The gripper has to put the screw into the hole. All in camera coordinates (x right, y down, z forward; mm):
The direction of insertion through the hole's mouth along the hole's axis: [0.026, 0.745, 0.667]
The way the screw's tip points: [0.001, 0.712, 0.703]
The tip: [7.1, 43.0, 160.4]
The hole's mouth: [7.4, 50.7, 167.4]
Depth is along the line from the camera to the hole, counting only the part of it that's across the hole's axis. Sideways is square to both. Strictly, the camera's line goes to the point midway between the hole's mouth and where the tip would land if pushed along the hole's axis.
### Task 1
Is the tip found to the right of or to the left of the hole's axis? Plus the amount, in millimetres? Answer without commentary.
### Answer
0.0 mm
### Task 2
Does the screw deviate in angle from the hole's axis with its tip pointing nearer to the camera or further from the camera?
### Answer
Further
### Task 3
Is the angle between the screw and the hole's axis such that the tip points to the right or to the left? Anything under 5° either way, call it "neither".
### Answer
neither
